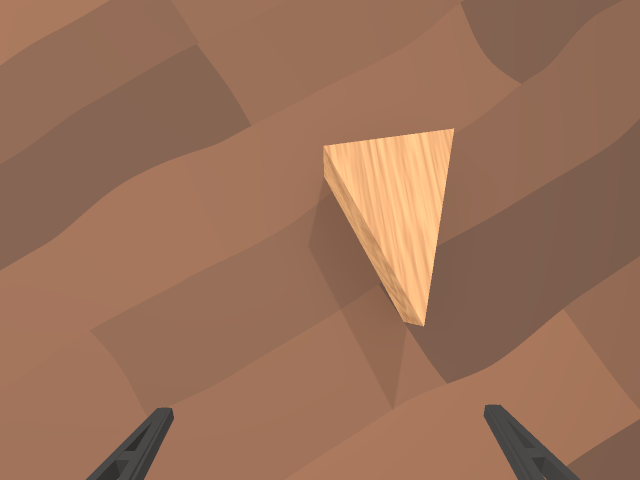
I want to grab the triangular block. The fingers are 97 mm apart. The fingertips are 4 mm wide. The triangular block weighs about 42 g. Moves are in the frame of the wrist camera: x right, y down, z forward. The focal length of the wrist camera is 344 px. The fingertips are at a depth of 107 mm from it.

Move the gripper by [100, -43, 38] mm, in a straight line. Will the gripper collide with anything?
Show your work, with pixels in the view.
Path of the gripper's tip: [327, 411] to [563, 265]
Height above the table: 50 mm to 19 mm
After 90 mm, a finger hits the triangular block at [400, 288].
Answer: Yes

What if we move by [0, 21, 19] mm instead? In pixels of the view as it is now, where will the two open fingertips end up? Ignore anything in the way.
[195, 444] and [459, 442]

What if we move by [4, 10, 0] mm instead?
[186, 444] and [497, 441]

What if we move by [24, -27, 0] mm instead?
[250, 327] and [562, 323]

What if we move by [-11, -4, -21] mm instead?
[95, 438] and [479, 435]

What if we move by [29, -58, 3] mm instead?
[268, 228] and [572, 223]
